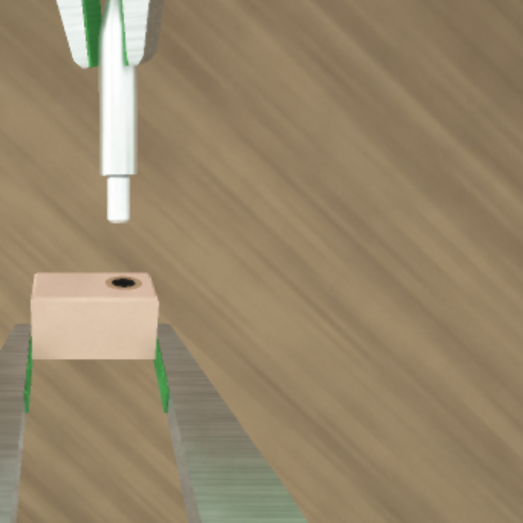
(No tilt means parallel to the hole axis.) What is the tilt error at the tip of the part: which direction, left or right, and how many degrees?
Right, 2°
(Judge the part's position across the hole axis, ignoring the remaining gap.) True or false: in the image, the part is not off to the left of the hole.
False
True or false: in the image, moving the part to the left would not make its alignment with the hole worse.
False
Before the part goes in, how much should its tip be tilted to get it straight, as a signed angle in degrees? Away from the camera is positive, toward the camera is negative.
+13°
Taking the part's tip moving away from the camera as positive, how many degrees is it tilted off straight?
-13°
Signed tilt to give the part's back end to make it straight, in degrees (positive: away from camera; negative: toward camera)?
-13°
